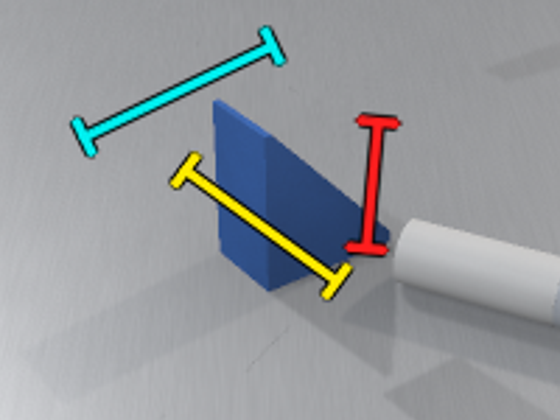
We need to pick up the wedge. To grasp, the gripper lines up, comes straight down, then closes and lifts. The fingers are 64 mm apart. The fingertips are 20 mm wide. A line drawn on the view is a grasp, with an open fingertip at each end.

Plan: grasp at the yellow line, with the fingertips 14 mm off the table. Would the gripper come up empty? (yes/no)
no
